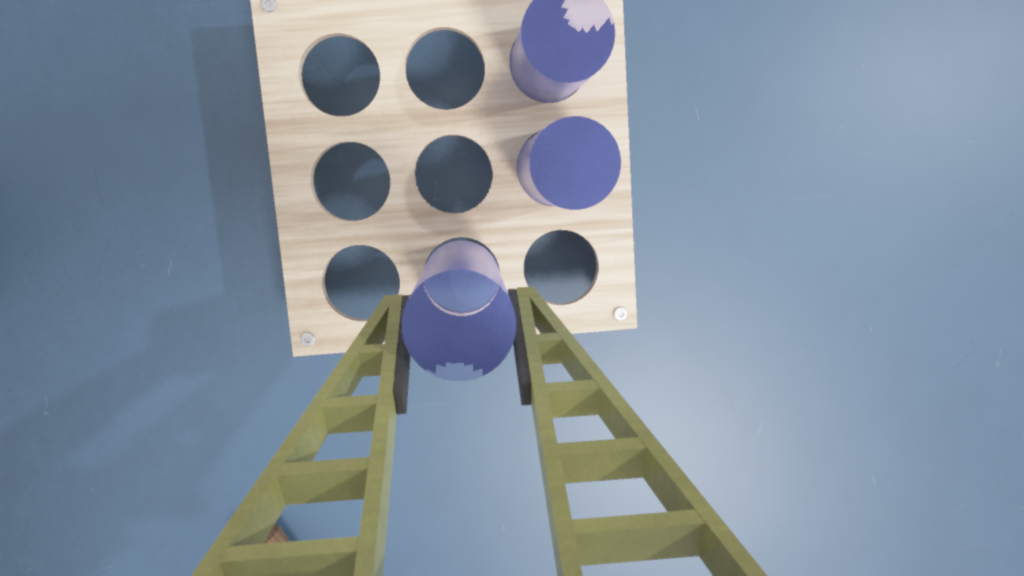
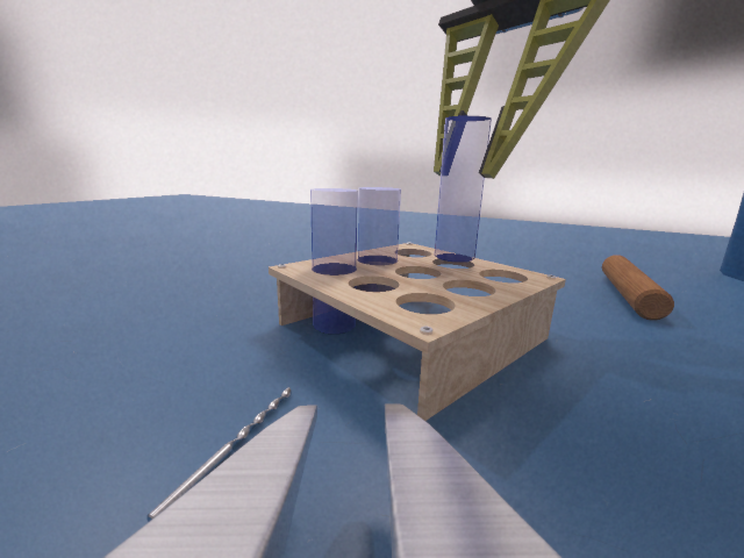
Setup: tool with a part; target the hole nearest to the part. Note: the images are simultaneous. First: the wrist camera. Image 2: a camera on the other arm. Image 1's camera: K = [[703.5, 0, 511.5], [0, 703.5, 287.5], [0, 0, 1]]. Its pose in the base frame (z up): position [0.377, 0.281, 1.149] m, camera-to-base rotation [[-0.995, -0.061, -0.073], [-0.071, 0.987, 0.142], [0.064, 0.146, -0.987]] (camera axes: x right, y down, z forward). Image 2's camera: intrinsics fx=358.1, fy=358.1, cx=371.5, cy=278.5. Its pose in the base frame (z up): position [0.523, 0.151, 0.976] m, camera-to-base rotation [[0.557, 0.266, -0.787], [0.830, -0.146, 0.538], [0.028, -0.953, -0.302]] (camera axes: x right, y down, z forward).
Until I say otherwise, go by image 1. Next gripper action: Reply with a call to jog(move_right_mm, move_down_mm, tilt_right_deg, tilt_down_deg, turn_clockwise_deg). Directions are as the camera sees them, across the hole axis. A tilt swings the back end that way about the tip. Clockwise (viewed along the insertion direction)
jog(0.1, -0.3, 0, 0, 0)
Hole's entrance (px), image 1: [461, 275]
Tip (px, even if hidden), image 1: [461, 277]
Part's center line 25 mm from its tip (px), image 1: [461, 289]
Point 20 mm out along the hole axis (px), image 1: [461, 284]
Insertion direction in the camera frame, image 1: [-0.06, -0.15, 0.99]
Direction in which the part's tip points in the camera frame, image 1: [-0.06, -0.15, 0.99]
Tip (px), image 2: [454, 257]
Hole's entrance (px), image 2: [453, 263]
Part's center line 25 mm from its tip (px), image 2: [458, 216]
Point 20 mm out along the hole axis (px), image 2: [456, 230]
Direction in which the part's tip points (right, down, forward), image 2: [-0.03, 0.95, 0.30]
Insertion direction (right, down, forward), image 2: [-0.03, 0.95, 0.30]
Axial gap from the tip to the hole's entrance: 3.4 mm
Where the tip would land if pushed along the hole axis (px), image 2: [453, 263]
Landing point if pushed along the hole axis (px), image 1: [461, 276]
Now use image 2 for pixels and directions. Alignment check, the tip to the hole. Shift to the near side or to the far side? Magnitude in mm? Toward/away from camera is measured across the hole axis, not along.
0.2 mm to the near side
